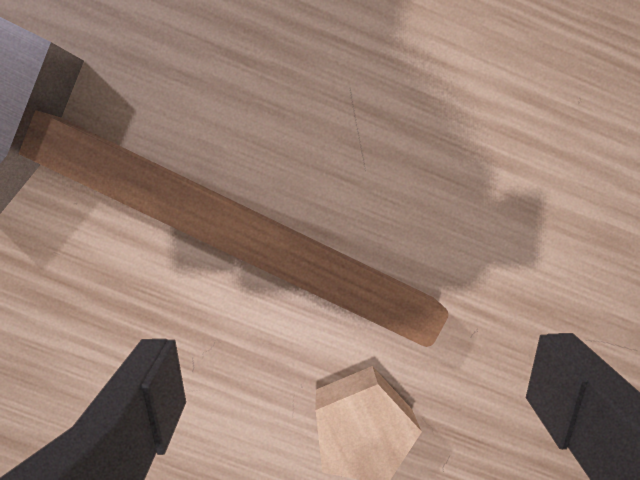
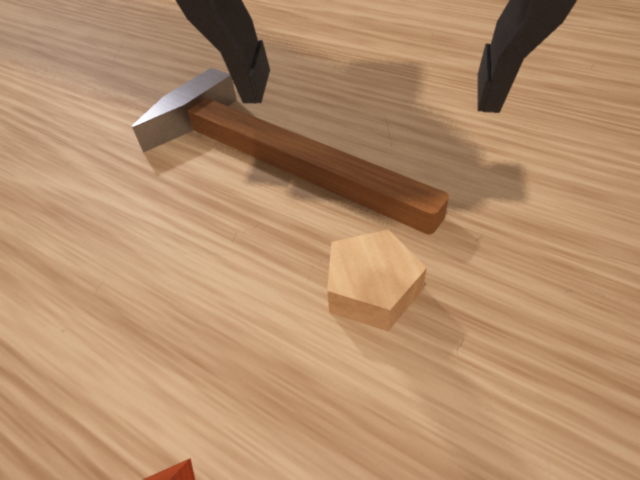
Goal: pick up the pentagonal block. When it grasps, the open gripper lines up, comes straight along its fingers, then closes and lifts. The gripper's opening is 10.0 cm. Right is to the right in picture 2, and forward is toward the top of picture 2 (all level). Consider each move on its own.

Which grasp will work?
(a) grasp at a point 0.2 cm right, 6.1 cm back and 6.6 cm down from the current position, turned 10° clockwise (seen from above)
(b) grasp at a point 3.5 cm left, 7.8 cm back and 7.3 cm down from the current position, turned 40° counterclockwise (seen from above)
(a)

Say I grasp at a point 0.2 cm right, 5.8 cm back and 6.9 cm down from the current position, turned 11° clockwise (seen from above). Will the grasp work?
Yes.

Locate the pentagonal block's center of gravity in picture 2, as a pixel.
[372, 278]

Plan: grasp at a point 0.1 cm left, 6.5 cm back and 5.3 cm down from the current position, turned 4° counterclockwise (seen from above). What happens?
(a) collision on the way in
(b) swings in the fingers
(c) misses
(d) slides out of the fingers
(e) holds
c

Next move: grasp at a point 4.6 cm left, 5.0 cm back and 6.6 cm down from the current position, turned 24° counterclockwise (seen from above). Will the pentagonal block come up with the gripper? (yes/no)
no

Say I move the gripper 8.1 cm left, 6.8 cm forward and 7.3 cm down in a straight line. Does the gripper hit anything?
Yes.

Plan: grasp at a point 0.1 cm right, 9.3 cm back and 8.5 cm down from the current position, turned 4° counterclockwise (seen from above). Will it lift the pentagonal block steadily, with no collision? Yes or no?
No
